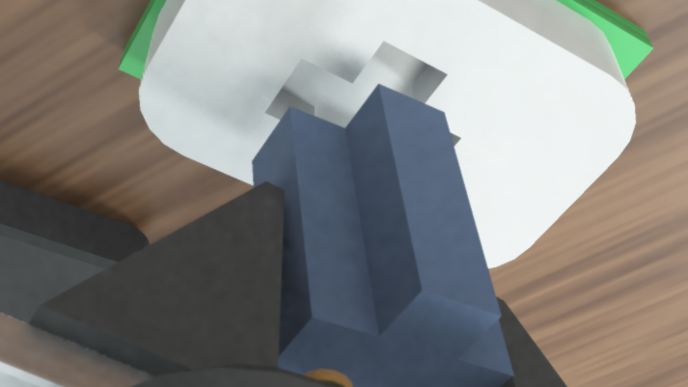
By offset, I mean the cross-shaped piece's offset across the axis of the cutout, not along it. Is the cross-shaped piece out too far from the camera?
No
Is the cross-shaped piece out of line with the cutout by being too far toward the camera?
Yes
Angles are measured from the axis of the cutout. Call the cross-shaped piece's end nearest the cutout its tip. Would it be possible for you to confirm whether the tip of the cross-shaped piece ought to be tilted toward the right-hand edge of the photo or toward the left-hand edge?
It ought to be tilted toward the right-hand edge.
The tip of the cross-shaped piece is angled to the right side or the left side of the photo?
It is angled to the left side.
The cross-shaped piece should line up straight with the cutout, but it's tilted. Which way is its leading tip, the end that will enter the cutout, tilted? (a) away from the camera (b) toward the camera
b
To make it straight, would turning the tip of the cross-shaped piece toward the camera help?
No
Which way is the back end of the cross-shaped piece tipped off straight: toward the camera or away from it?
The back end is tipped away from the camera.
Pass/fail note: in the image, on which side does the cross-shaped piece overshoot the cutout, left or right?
Left
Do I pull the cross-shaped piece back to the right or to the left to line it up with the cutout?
right
